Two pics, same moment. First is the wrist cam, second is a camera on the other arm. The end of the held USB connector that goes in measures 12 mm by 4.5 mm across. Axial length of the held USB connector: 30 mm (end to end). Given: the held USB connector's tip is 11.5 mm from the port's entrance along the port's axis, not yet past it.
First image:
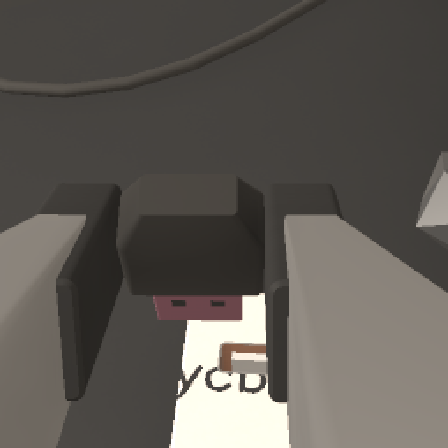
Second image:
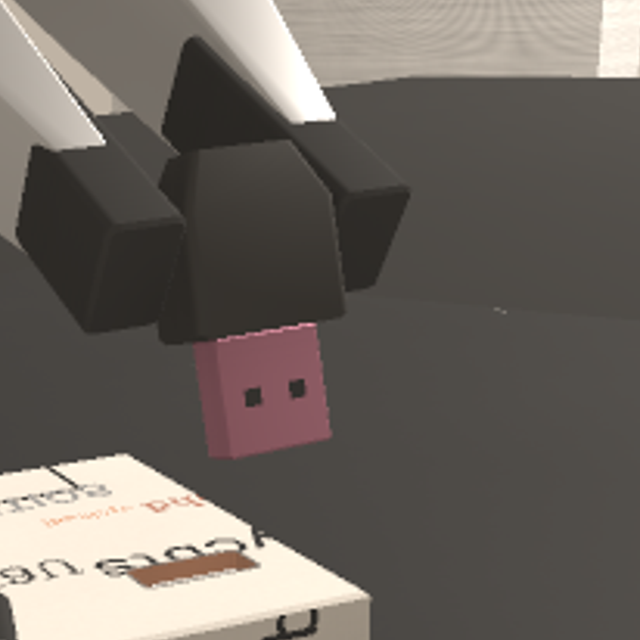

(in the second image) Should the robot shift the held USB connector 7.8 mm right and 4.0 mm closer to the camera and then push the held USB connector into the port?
Not yet. That move goes the wrong way. Swing the held USB connector's rear end 8 deg right and 11 deg closer to the camera, pivoting on its tip. Turn it 4 deg clockwise, as seen from its rear end. Move the held USB connector 7.8 mm left and 4.0 mm closer to the camera. Then slide it straight in.
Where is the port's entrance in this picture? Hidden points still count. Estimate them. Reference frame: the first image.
[262, 359]
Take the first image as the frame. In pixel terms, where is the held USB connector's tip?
[200, 306]
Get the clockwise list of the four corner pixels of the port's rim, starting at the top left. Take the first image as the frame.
[222, 343], [305, 347], [304, 374], [219, 370]
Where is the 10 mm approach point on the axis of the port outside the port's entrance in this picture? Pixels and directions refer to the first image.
[262, 318]
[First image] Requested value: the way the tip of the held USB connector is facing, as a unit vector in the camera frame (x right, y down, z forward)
[-0.01, 0.61, 0.80]
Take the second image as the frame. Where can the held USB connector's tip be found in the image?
[270, 449]
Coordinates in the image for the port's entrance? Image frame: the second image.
[192, 568]
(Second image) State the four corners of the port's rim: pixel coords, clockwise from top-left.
[125, 571], [233, 550], [259, 566], [148, 588]
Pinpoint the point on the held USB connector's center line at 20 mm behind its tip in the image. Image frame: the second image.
[242, 252]
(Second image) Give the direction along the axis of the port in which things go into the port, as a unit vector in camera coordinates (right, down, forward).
[0.06, 0.95, 0.30]
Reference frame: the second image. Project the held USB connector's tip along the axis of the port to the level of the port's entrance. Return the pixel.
[269, 555]
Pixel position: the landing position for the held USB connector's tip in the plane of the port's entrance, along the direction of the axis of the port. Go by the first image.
[204, 354]
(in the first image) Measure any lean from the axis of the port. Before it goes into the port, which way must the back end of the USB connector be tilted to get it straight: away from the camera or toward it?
The back end must be tilted 14° away from the camera.
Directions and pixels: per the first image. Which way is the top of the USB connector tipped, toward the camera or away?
toward
